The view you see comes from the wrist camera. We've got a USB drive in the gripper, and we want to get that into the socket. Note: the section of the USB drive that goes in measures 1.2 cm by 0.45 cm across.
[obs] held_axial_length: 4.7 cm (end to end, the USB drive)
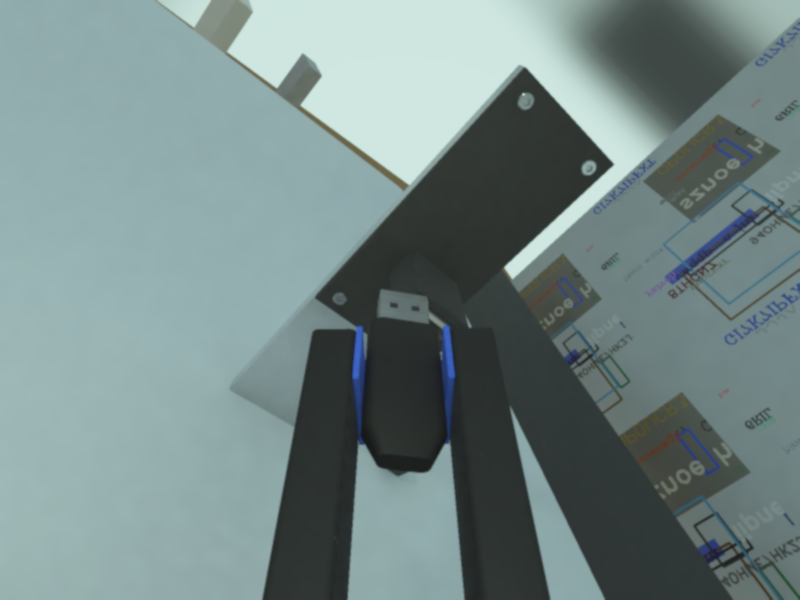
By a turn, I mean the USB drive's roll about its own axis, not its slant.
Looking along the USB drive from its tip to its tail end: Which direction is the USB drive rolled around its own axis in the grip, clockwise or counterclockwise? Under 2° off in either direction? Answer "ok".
counterclockwise
